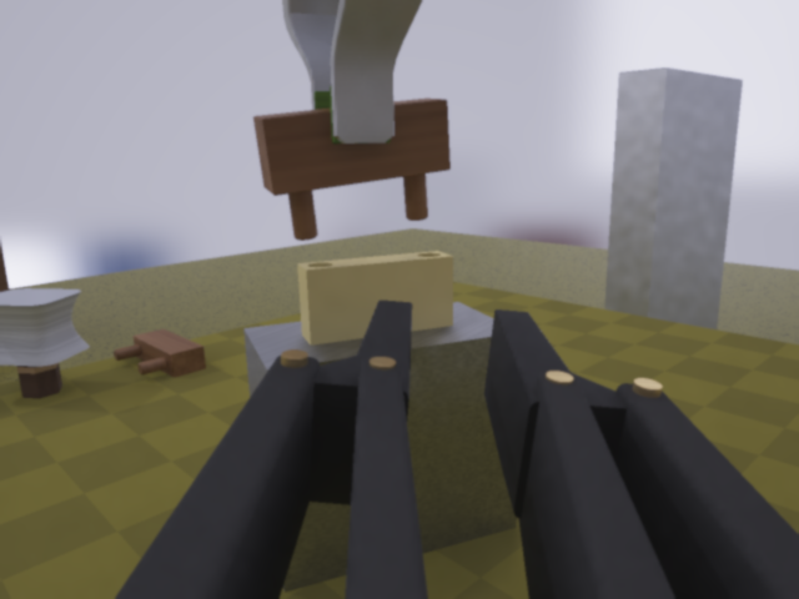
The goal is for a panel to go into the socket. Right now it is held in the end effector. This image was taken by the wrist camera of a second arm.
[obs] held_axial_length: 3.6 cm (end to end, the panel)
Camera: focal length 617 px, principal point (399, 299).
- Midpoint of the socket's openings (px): (376, 259)
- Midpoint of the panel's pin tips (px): (363, 227)
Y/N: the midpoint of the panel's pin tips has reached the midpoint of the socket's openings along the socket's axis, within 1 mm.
No
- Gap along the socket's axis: 10.4 mm
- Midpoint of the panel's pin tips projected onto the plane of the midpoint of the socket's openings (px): (364, 260)
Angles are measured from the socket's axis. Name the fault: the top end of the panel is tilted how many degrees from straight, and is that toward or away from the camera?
7 degrees toward the camera
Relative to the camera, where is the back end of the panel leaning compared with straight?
Toward the camera
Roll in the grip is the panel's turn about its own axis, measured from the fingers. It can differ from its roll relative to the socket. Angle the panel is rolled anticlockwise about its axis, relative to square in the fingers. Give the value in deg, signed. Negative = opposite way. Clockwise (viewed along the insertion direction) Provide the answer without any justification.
0
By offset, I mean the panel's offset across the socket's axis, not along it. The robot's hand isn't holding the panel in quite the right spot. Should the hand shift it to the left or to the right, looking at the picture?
It should shift it to the right.
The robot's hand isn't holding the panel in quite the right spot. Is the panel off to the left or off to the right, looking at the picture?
It's off to the left.
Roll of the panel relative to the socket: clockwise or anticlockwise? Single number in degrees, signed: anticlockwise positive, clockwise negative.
0
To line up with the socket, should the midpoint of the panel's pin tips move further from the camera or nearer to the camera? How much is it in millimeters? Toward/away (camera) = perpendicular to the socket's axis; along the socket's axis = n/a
Unclear from this view: somewhere between 5.0 mm nearer and 5.0 mm further. I'd look again from closer, or from another side.
